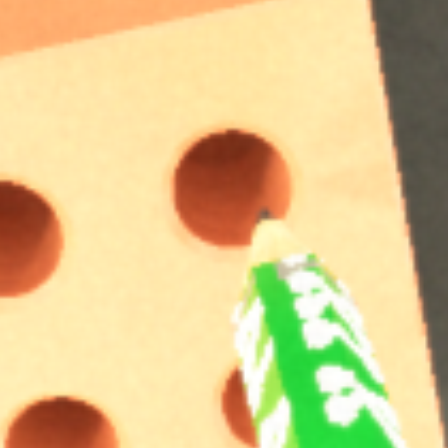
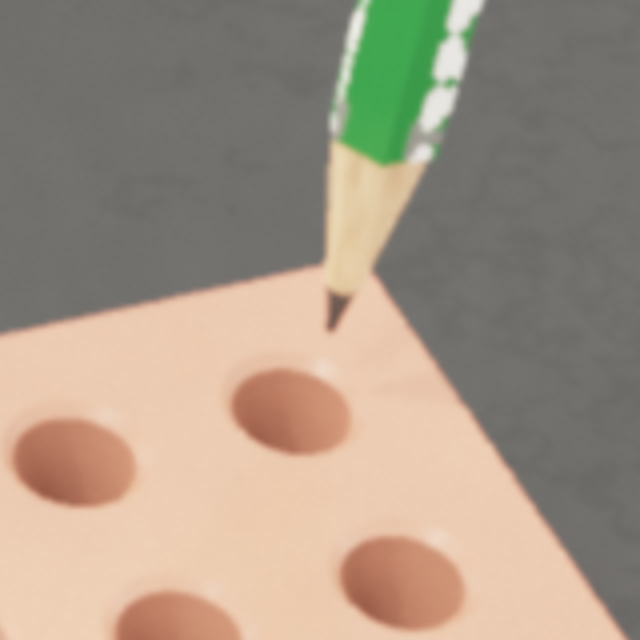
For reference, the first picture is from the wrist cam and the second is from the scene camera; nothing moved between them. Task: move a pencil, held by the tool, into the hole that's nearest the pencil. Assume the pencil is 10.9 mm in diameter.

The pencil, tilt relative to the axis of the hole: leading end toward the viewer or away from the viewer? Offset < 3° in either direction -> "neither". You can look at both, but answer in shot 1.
neither
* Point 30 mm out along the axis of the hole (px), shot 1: (263, 314)
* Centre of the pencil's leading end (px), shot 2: (330, 329)
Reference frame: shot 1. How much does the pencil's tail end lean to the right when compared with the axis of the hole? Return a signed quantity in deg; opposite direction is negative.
0
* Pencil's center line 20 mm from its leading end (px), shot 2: (374, 165)
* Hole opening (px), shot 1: (233, 194)
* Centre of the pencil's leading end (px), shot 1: (264, 213)
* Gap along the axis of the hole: 8 mm
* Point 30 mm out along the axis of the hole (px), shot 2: (358, 163)
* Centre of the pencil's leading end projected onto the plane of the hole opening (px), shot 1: (255, 182)
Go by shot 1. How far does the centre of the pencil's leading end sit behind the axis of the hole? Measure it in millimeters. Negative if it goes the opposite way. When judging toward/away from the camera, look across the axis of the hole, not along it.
-1
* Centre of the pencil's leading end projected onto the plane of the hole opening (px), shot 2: (312, 393)
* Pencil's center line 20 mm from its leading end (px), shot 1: (287, 292)
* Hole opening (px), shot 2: (294, 403)
